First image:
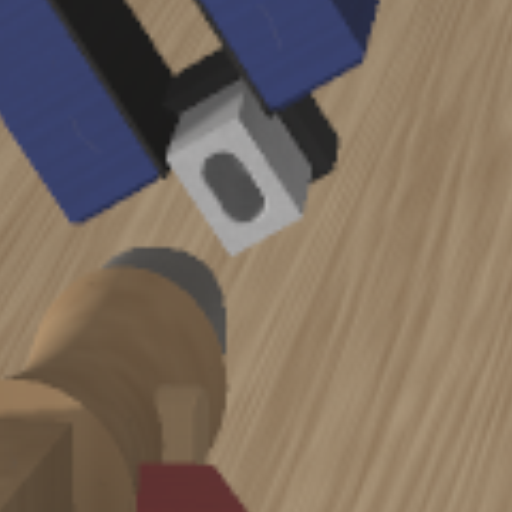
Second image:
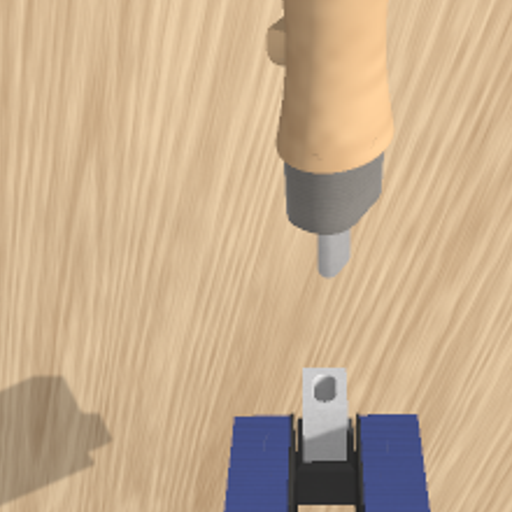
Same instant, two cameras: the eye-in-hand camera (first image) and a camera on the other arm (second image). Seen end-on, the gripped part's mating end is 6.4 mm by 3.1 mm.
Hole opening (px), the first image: [234, 187]
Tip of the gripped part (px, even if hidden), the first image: [189, 304]
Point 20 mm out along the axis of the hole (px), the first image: [210, 272]
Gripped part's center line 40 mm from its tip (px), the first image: [62, 462]
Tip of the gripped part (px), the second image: [334, 265]
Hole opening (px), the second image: [324, 387]
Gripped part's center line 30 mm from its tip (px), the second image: [335, 73]
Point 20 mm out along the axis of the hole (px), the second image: [323, 290]
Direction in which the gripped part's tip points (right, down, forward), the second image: [0.08, 0.61, 0.79]
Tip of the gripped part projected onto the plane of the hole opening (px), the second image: [333, 386]
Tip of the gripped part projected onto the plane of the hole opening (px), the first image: [220, 198]
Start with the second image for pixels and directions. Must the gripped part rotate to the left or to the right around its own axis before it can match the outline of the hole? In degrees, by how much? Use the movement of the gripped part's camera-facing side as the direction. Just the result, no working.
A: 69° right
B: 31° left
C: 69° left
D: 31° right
D
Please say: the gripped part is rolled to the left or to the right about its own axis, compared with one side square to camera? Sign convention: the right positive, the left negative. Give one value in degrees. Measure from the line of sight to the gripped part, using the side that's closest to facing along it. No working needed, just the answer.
-30
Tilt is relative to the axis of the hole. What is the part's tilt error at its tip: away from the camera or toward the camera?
The tip is off by 10° away from the camera.
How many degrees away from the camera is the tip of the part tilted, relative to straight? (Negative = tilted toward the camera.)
10°
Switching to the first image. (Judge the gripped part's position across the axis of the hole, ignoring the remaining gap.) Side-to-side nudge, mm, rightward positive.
0.9 mm
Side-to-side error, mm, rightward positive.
-0.9 mm
